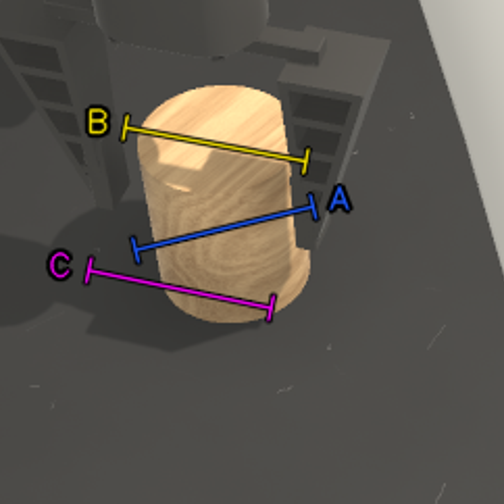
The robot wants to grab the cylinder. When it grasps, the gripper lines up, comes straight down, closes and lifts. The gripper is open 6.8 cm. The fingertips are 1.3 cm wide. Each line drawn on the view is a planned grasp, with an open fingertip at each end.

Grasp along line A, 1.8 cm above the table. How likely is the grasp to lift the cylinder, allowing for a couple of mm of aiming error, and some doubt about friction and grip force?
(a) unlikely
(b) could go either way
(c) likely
c
